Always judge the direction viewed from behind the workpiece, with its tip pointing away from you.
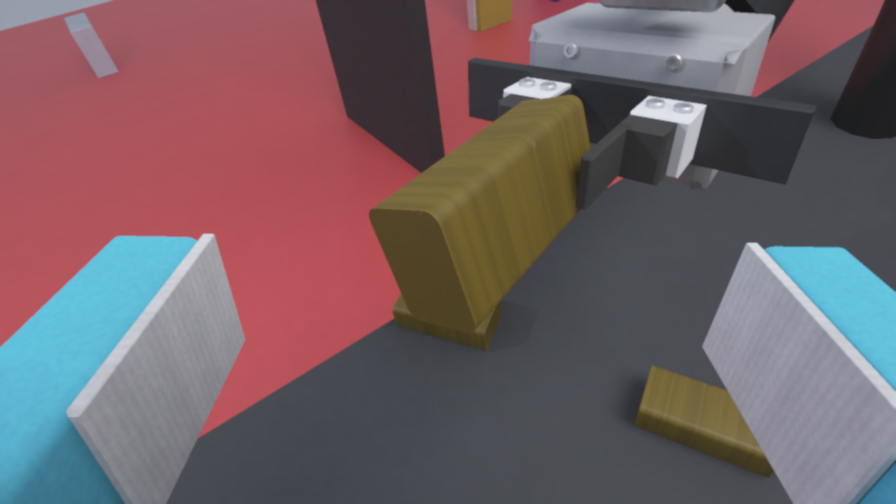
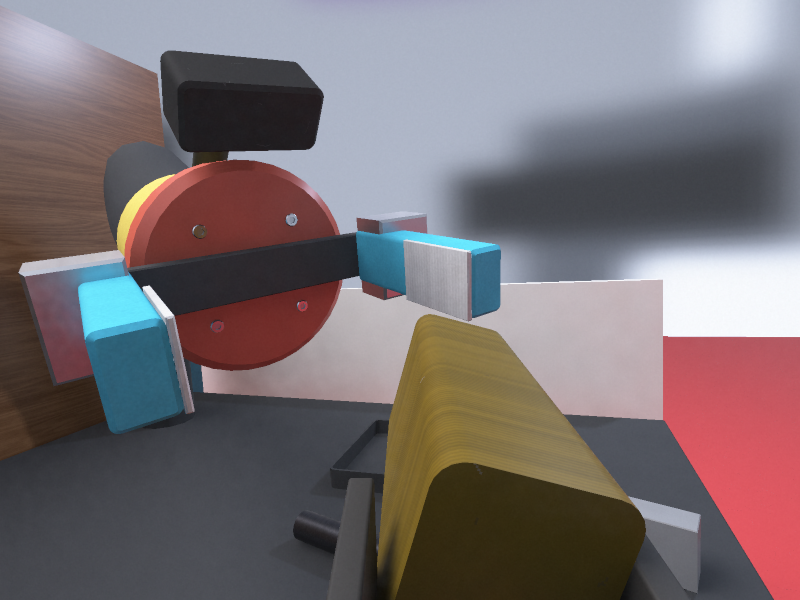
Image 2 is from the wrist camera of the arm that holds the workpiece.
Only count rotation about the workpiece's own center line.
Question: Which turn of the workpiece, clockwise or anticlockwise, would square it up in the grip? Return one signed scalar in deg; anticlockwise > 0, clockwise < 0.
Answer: 16
